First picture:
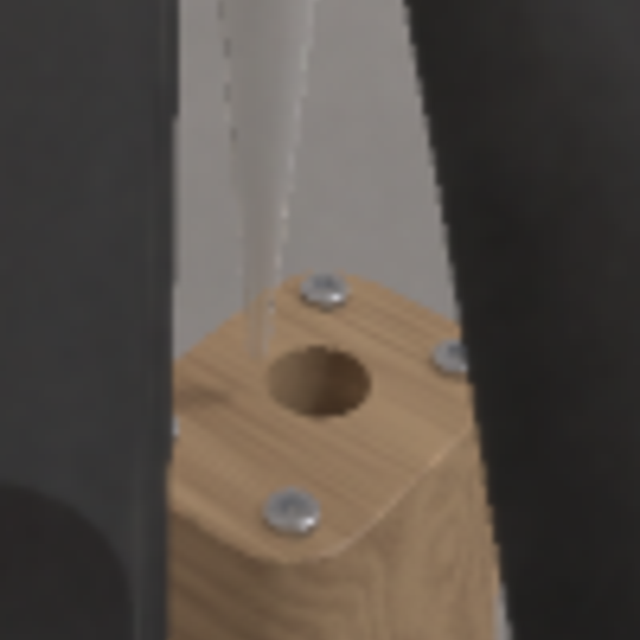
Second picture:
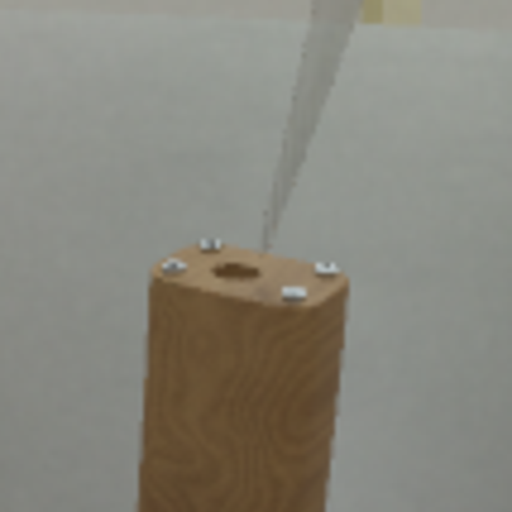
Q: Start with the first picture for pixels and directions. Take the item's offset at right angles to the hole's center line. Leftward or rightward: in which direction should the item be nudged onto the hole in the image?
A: Rightward

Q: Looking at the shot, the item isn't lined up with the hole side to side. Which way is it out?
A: Left

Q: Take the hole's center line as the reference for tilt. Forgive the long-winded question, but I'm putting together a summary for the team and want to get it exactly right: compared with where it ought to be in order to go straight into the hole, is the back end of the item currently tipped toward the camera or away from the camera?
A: Toward

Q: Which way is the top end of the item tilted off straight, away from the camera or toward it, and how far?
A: Toward the camera, 14 degrees

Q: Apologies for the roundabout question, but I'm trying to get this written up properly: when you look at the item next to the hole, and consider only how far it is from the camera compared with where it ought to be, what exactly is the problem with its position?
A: It's too close to the camera

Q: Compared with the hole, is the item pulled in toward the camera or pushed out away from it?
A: Pulled in
